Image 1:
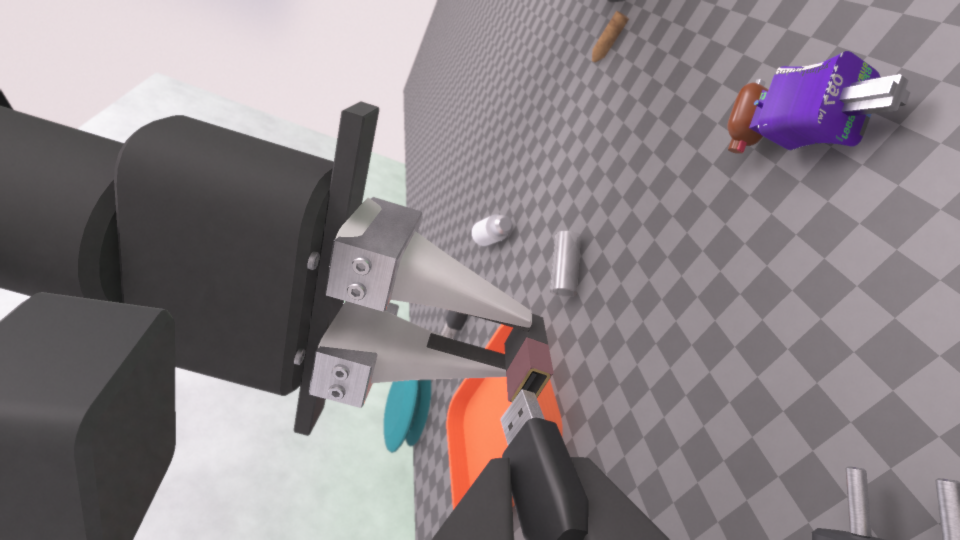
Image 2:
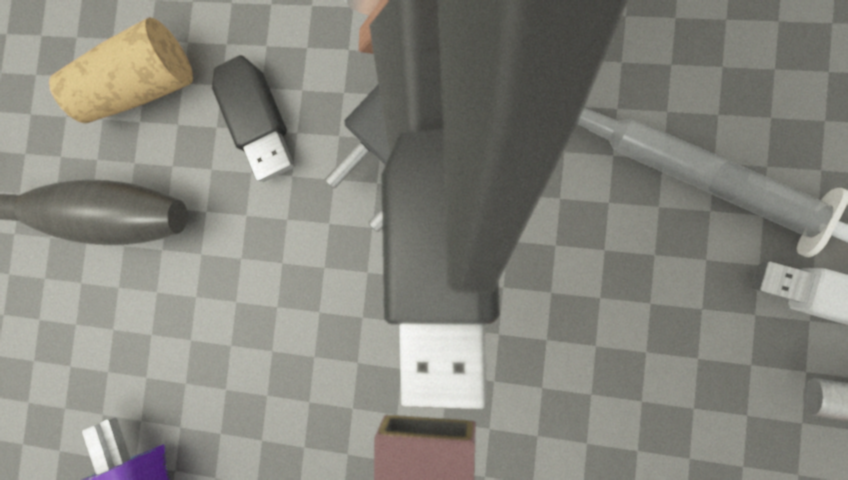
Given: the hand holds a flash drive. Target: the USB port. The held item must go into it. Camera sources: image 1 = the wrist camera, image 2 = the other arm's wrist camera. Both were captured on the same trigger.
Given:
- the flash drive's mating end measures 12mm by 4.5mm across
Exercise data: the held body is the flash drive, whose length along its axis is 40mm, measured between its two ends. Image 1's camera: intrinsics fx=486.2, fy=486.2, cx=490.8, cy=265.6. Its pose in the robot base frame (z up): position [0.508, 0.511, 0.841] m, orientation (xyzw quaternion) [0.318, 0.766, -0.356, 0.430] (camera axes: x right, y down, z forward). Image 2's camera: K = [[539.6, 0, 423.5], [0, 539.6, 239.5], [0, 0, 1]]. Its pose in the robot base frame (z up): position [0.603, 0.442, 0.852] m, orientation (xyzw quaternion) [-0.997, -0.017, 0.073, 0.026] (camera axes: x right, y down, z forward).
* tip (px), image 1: (517, 405)
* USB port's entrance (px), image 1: (530, 388)
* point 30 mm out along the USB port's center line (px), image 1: (541, 479)
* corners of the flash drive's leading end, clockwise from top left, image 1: (521, 388), (534, 392), (512, 422), (499, 418)
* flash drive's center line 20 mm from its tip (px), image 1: (537, 466)
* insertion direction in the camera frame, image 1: [-0.02, -0.49, 0.87]
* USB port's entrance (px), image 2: (426, 427)
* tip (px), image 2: (444, 404)
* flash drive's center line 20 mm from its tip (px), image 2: (441, 267)
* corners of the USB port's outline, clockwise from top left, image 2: (390, 417), (467, 422), (466, 437), (384, 432)
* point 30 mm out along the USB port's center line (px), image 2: (429, 233)
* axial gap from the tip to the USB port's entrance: 5 mm
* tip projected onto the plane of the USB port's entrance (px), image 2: (444, 438)
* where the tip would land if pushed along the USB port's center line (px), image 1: (515, 392)
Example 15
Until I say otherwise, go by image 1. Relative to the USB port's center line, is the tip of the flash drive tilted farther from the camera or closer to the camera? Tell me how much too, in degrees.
2° closer
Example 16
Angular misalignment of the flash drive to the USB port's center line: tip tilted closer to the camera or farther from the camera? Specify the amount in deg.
2° closer
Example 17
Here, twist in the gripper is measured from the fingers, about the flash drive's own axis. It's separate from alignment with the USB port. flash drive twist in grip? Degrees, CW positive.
+30°
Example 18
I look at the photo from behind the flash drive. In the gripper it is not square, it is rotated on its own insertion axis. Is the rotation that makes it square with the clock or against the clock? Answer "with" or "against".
against
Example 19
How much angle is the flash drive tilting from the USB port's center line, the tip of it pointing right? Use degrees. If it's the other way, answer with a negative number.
-11
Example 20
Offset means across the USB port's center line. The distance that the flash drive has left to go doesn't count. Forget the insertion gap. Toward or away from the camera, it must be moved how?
Toward the camera
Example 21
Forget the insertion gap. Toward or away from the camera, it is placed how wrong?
Too far away from the camera
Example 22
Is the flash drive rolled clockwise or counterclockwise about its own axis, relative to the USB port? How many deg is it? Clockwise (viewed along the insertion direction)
6° clockwise
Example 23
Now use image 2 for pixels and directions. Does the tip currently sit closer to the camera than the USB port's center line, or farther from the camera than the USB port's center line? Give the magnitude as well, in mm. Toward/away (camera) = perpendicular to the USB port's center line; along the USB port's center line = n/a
3 mm closer
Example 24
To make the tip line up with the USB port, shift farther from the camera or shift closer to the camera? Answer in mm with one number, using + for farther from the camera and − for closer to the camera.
3
